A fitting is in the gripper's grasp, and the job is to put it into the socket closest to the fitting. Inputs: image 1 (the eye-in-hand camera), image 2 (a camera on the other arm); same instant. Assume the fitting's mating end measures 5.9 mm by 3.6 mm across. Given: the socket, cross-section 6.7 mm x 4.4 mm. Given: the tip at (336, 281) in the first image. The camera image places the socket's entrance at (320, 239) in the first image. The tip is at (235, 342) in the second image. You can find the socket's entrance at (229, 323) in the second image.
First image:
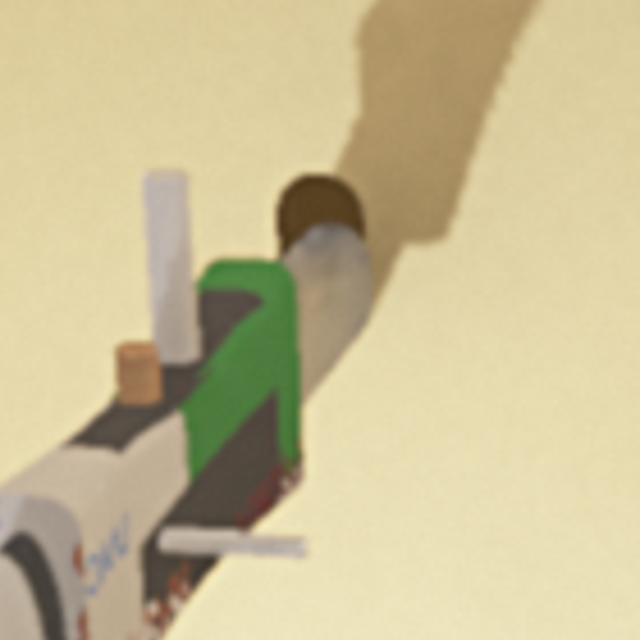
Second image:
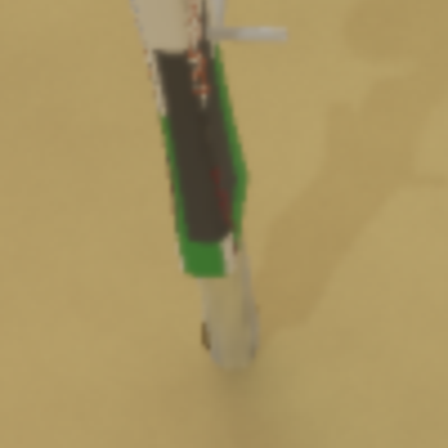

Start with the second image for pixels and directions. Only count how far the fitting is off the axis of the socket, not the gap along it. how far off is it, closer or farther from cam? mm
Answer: closer, 2.1 mm
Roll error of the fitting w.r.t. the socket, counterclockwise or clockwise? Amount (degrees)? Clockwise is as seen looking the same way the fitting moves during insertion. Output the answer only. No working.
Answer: 0 degrees
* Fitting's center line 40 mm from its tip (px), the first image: (68, 595)
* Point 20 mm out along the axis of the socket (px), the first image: (200, 372)
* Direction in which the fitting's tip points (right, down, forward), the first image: [0.18, -0.40, 0.90]
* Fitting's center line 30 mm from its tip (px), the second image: (188, 73)
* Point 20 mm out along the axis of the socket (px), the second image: (198, 151)
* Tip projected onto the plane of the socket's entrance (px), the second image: (235, 343)
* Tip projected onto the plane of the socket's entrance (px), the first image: (336, 280)
